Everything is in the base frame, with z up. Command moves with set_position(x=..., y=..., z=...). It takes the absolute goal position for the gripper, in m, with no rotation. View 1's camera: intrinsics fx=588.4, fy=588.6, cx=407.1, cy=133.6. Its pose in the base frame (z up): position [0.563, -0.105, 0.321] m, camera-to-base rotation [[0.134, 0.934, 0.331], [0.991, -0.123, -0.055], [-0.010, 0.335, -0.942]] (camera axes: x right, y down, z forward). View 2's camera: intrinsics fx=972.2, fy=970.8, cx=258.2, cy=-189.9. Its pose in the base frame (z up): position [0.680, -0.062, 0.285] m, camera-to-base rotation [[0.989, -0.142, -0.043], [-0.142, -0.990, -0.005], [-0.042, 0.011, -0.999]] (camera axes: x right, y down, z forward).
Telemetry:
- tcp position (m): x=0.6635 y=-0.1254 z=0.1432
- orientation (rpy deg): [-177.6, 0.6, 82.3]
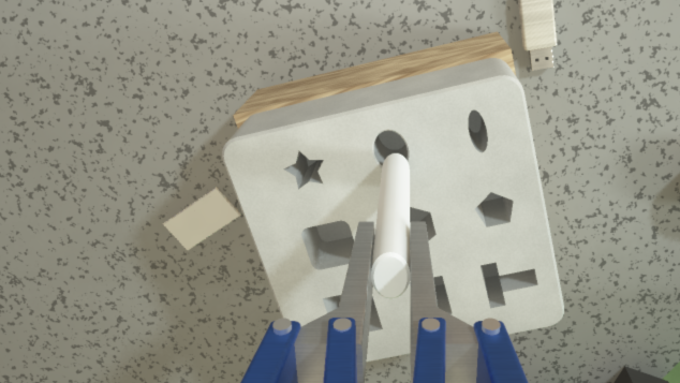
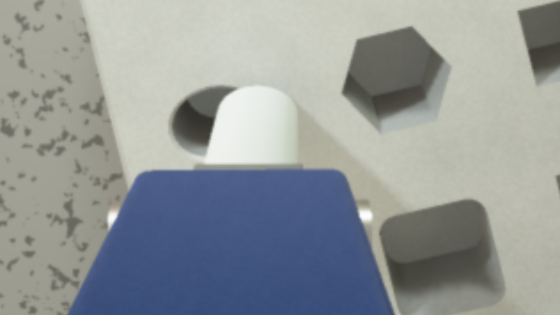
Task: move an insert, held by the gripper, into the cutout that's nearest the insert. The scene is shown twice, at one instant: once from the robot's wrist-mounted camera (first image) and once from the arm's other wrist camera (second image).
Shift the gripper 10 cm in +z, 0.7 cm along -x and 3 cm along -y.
set_position(x=0.6565, y=-0.1554, z=0.2432)
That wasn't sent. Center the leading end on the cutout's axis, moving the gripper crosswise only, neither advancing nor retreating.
set_position(x=0.6545, y=-0.1264, z=0.1432)
